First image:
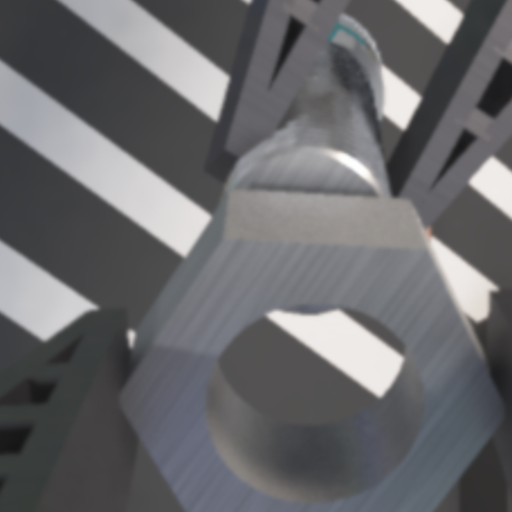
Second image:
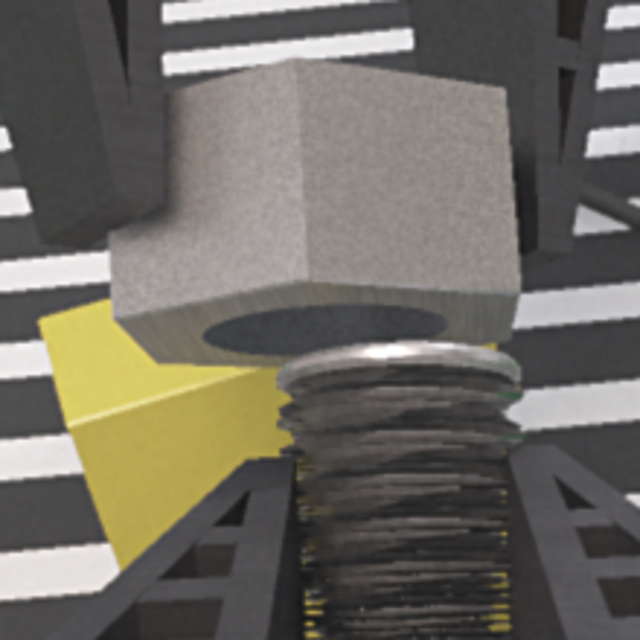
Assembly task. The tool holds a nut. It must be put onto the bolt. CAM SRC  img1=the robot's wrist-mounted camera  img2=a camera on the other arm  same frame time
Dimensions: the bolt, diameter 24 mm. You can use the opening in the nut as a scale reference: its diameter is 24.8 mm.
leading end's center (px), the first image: (311, 338)
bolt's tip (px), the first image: (305, 234)
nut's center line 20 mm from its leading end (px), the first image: (315, 405)
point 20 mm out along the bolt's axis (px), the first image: (301, 286)
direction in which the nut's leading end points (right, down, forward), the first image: [-0.10, -0.34, 0.93]
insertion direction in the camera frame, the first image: [-0.06, -0.35, 0.94]
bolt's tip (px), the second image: (399, 367)
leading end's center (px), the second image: (326, 332)
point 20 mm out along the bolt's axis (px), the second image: (393, 165)
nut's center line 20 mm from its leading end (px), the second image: (314, 141)
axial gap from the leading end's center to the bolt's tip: 5.9 mm
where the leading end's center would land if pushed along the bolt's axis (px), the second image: (328, 389)
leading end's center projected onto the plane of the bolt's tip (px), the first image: (311, 321)

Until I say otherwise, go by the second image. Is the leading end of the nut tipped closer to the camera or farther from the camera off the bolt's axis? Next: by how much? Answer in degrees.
farther, 1 degree

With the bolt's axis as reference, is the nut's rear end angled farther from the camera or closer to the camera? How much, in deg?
closer, 1 degree

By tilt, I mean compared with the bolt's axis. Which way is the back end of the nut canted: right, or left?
It's canted left.

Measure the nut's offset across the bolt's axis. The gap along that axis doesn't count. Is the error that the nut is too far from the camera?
Yes

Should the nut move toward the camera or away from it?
toward
